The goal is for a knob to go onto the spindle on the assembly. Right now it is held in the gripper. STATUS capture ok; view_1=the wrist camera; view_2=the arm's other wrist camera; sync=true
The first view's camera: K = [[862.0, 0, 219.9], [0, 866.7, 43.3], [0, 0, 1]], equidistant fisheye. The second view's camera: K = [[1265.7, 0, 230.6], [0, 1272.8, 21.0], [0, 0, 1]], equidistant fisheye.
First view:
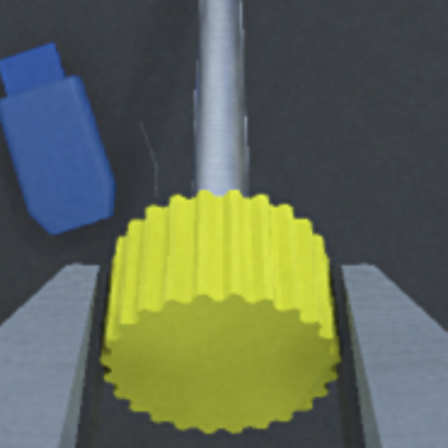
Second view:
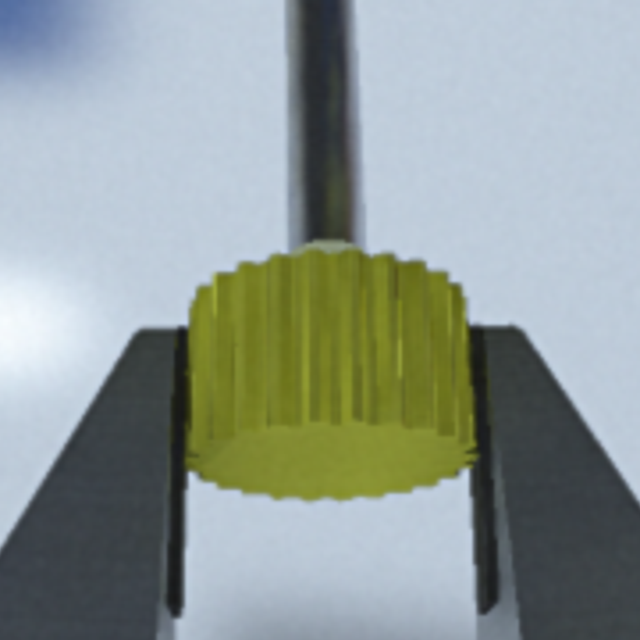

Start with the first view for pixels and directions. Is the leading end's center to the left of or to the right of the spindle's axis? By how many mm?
0.0 mm
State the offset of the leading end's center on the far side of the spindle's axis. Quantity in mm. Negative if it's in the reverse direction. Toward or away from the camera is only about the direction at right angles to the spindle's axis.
0.0
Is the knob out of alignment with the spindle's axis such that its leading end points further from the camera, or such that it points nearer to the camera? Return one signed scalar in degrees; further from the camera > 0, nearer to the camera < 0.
0
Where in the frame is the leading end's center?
(220, 268)
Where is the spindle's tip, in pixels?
(220, 238)
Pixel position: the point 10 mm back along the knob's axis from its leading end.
(220, 338)
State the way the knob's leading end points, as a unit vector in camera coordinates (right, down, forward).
[0.00, -0.53, 0.85]
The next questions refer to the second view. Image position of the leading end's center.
(328, 308)
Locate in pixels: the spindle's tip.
(327, 258)
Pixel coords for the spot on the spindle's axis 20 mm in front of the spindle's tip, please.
(331, 476)
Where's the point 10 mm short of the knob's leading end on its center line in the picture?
(330, 417)
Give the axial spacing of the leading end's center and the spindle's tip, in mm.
4.8 mm
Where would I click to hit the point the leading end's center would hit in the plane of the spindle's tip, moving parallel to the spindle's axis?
(327, 258)
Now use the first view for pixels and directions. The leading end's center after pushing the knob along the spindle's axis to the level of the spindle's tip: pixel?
(220, 238)
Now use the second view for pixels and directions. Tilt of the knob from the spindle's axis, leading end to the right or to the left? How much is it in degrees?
0°
